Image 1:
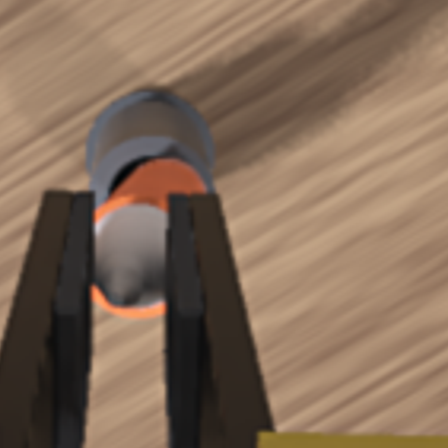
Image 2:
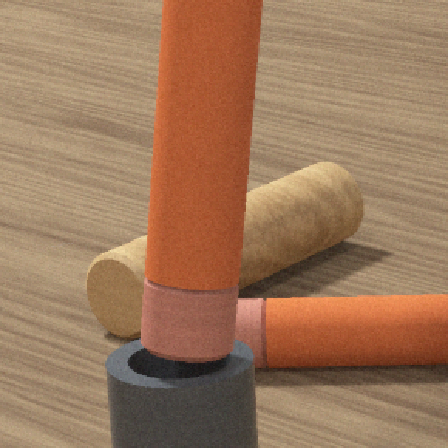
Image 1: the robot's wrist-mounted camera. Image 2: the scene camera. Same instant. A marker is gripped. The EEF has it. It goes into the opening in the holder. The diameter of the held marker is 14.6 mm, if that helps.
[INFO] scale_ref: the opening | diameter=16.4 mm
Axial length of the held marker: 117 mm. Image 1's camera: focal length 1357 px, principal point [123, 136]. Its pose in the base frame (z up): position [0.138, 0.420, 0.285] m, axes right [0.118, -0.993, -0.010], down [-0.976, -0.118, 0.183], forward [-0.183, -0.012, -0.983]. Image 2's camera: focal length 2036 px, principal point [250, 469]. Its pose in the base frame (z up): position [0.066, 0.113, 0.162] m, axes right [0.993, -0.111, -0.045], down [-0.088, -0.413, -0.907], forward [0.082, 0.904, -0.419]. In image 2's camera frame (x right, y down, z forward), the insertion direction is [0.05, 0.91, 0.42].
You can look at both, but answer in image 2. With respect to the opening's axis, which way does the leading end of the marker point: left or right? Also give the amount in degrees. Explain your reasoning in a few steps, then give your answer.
Leading end at [186, 350]
50 mm back along its center line: [210, 26]
If it were straight, that would be at [166, 30]
The difference has a component of 45.0 px right
At about 6.81 px/mm, that's 45.0 / 6.81 = 6.6 mm
Its rear end leans asin(6.6 / 50) = 8° that way, so its leading end points left
Final answer: Left, 8°
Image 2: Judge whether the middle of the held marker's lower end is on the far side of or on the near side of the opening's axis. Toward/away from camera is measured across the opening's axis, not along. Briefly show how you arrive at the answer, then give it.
Image 2: leading end at [186, 350], opening at [179, 359]
Image 1: leading end at [166, 198], opening at [151, 199]
Let g be the gap along the axis, d the offset away from image 2's camera, and s the offset to the right in image 2
s ≈ 1.2 mm
In image 2 it looks 1.3 mm out along the axis: 0.93 g + 0.37 d = 1.3
In image 1 it looks 2.6 mm across the axis (right is positive): -0.98 d + 0.22 s = 2.6
Solving: g = 2.3 mm, d = -2.4 mm
Final answer: Near side
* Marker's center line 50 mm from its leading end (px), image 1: [152, 227]
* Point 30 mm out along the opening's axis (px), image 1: [153, 241]
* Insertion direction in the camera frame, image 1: [0.01, -0.18, 0.98]
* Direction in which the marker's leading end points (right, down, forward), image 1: [0.07, -0.04, 1.00]
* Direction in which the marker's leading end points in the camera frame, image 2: [-0.08, 0.94, 0.33]
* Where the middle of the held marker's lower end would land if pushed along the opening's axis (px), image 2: [187, 364]
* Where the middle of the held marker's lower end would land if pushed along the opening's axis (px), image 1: [166, 195]
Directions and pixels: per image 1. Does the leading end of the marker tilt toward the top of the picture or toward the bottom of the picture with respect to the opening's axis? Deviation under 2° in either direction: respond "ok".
Down
